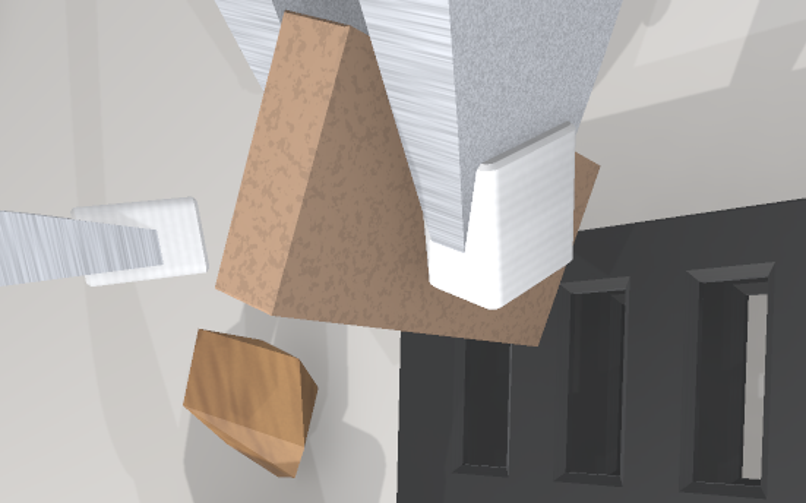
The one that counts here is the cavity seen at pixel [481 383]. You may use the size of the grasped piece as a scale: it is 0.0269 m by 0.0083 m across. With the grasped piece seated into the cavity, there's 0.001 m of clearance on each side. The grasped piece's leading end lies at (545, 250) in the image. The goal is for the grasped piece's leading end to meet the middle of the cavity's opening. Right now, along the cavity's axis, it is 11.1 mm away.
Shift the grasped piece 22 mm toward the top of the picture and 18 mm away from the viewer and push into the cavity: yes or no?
No. That move goes the wrong way. Swing the grasped piece's rear end 10 degrees away from the viewer, pivoting on its tip. Roll it 21 degrees anticlockwise, as seen from its rear end. Shift the grasped piece 22 mm toward the bottom of the picture and 18 mm away from the viewer. Then slide it straight in.
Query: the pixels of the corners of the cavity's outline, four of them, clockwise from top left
(461, 301), (506, 297), (501, 468), (457, 464)
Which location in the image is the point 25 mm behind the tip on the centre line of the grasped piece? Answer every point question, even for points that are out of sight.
(449, 219)
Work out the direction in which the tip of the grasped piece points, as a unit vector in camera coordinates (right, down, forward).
[0.51, -0.04, 0.86]
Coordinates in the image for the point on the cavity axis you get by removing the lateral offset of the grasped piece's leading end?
(435, 379)
